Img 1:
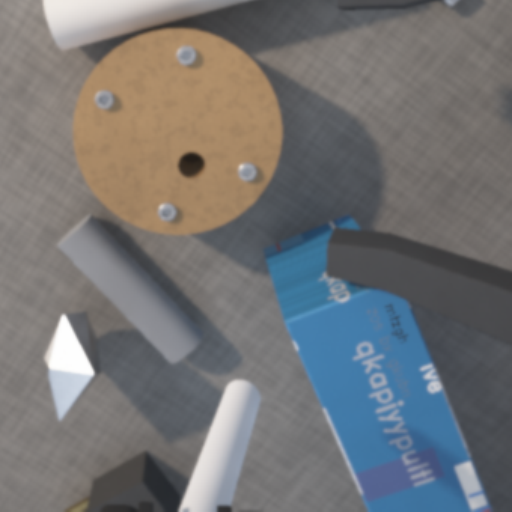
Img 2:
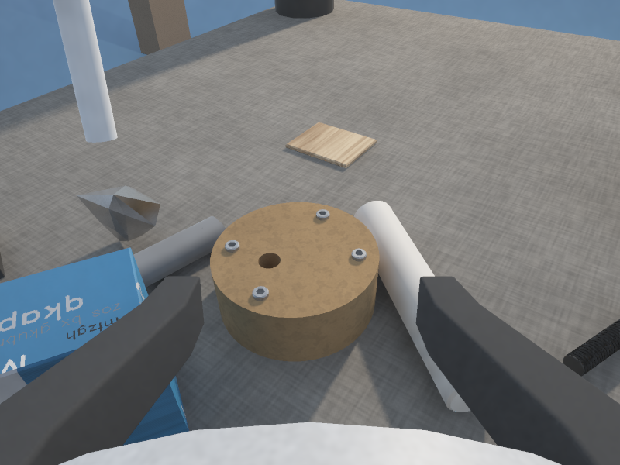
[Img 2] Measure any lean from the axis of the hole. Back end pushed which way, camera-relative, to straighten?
Toward the camera.
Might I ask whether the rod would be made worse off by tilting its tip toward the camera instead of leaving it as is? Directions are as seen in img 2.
Yes
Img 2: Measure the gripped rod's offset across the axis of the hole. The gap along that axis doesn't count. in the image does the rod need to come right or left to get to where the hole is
right
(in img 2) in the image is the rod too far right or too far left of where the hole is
too far left
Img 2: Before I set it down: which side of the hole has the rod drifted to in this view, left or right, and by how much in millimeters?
Left, 42.5 millimeters
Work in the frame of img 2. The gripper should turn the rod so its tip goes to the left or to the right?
So the tip goes to the right.
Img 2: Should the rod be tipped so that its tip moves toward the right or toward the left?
Its tip should move toward the right.
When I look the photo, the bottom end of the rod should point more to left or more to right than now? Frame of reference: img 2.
right
